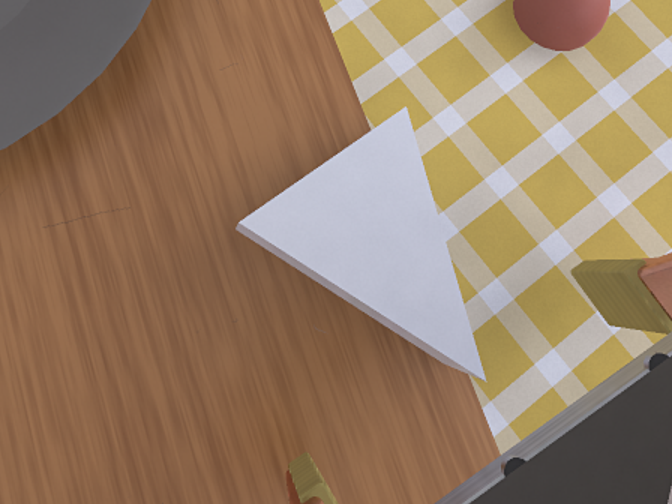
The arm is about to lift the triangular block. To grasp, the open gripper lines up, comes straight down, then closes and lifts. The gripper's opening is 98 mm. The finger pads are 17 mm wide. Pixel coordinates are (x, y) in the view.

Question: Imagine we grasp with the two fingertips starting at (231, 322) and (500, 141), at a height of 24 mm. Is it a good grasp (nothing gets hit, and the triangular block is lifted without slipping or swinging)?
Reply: Yes
